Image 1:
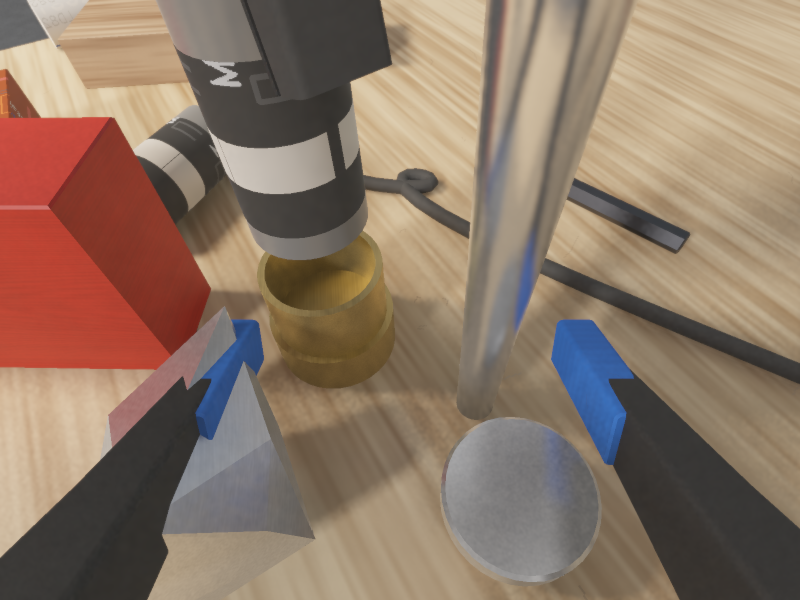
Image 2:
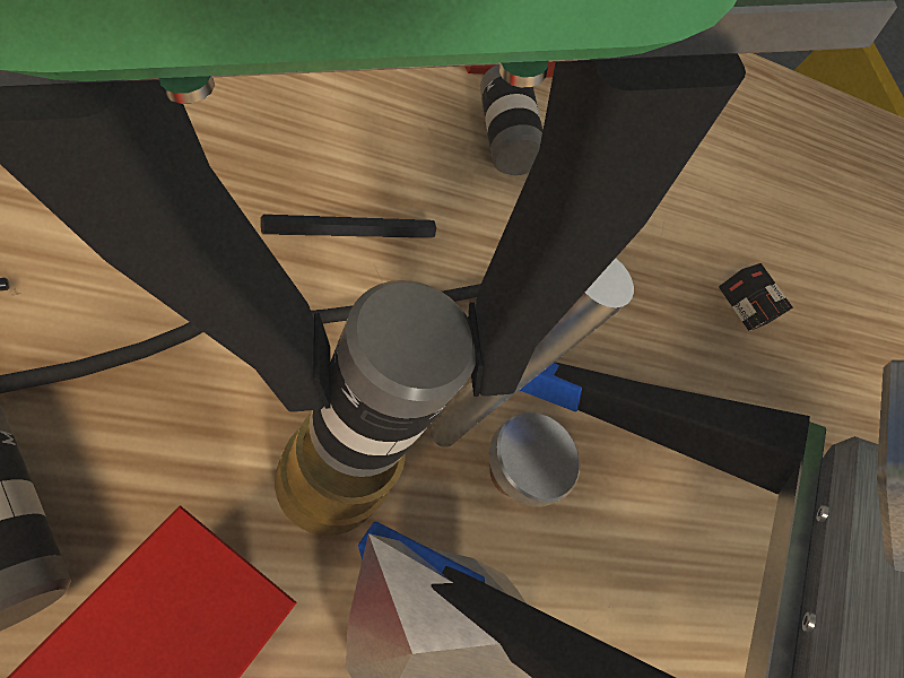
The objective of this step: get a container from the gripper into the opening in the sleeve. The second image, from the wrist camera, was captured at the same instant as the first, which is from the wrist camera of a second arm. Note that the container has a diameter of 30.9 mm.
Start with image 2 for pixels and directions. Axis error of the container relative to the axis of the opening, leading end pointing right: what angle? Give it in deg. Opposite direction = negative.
2
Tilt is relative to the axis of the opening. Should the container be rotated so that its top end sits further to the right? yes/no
yes
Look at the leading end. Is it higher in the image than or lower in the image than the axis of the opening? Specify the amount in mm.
Higher, 1.0 mm
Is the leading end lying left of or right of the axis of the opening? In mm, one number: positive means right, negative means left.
-1.4
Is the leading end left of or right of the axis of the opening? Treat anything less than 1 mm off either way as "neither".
Left
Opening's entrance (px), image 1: (320,265)
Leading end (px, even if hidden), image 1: (311,222)
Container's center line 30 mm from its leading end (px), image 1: (283,119)
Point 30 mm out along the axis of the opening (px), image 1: (298,182)
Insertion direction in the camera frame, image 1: [0.04, 0.60, 0.80]
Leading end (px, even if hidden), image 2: (359,429)
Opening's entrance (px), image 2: (352,448)
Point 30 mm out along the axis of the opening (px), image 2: (376,415)
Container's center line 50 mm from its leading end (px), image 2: (402,357)
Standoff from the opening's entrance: 15.3 mm
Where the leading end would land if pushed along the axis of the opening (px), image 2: (348,445)
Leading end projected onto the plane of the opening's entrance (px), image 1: (321,260)
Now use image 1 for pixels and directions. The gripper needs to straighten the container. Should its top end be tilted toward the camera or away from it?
toward
